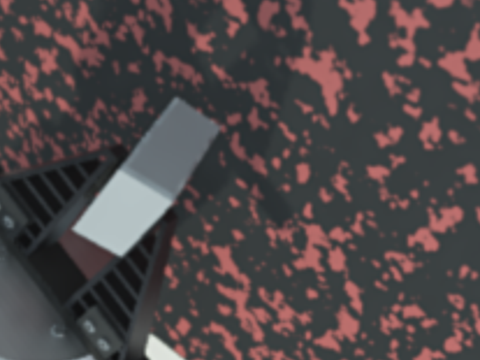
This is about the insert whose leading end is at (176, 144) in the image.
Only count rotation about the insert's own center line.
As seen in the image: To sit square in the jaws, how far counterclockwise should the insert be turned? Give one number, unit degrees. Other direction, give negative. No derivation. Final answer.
-24
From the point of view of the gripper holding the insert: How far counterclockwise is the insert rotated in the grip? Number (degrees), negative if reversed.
-24
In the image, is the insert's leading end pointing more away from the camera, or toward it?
Toward
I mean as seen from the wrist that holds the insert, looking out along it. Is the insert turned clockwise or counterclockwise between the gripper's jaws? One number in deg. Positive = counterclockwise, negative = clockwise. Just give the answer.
-24
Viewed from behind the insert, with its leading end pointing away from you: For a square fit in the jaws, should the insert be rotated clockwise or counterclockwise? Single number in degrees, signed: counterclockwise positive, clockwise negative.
24
